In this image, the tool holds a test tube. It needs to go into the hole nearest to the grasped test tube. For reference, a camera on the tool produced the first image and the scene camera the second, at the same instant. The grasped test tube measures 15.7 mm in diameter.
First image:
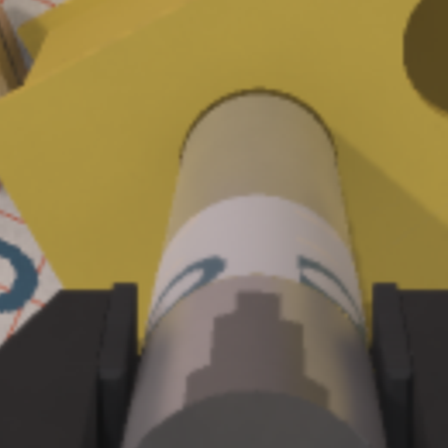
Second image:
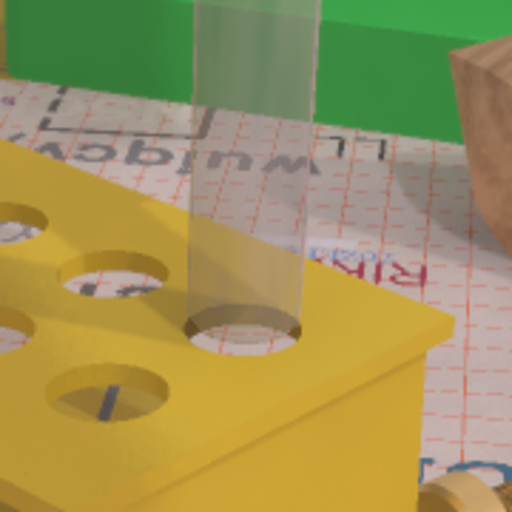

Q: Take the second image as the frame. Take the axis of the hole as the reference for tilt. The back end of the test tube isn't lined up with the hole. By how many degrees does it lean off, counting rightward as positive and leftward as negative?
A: +2°
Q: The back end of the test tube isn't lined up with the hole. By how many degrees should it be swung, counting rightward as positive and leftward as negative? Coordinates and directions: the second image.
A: -2°
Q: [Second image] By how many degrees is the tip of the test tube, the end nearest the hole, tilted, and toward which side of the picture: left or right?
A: 2° to the left
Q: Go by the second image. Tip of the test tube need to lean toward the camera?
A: Yes
